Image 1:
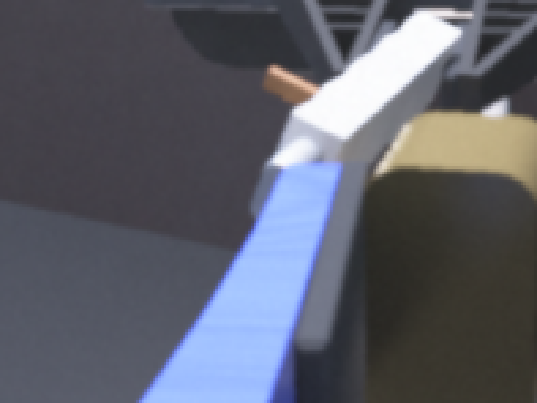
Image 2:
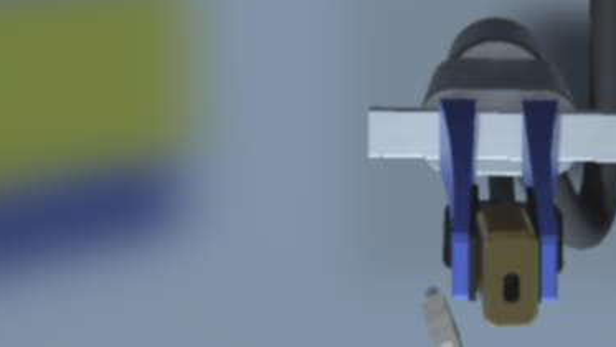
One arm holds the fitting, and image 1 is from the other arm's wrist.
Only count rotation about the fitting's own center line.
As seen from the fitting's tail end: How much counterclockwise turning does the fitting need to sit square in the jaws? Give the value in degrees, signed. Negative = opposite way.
-22

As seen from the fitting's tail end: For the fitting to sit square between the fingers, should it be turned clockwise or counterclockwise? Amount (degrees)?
22° clockwise

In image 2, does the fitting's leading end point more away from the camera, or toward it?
Away

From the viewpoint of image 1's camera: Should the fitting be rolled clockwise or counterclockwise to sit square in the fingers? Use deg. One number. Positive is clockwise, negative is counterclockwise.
-22

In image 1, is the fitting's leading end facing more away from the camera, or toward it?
Toward

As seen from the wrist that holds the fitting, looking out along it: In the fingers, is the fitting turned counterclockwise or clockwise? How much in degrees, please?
22° counterclockwise
